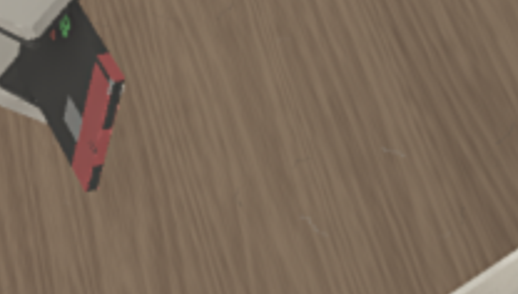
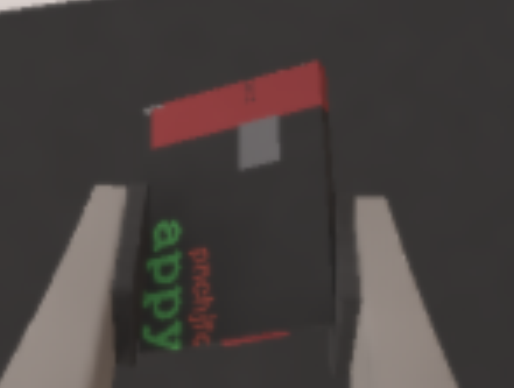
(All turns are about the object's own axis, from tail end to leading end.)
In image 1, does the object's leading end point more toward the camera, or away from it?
toward
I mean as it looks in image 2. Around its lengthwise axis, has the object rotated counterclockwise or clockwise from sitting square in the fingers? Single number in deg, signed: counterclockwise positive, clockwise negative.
28
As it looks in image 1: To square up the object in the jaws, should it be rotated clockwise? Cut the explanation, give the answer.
no
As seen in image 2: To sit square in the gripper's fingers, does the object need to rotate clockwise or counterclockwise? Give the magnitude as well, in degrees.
clockwise, 28°
